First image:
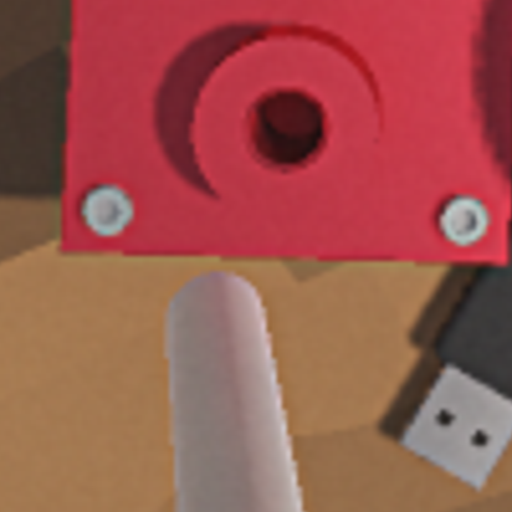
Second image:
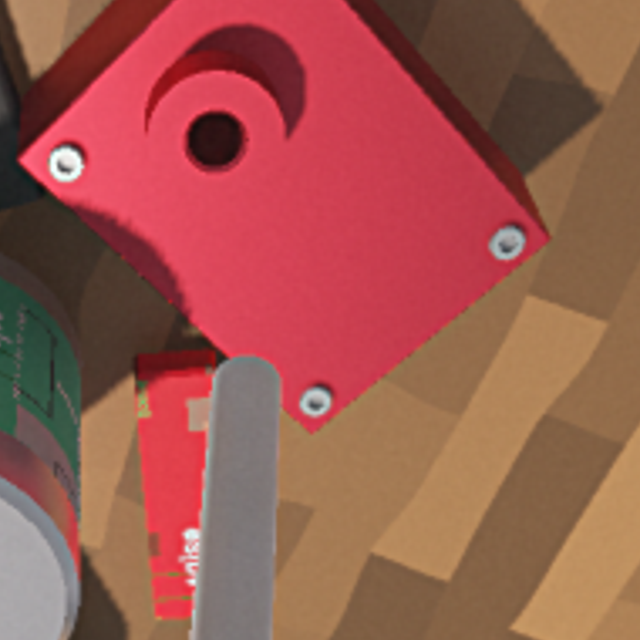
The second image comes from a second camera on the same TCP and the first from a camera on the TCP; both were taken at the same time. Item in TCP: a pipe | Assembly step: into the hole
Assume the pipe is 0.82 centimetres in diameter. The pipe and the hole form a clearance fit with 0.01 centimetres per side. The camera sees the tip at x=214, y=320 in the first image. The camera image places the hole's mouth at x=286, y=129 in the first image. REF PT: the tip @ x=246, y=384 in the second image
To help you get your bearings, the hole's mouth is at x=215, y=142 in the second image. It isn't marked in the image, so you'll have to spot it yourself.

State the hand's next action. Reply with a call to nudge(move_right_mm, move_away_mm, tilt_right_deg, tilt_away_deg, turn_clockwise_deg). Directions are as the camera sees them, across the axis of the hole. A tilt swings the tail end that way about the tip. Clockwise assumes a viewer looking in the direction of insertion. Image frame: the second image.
nudge(0.3, 1.0, 7, -5, 0)
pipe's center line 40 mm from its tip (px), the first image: x=236, y=487
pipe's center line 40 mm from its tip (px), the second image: x=232, y=619
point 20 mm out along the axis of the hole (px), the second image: x=223, y=198
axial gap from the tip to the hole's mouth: 73.5 mm
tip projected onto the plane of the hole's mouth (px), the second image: x=213, y=136
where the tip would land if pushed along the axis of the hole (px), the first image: x=282, y=137
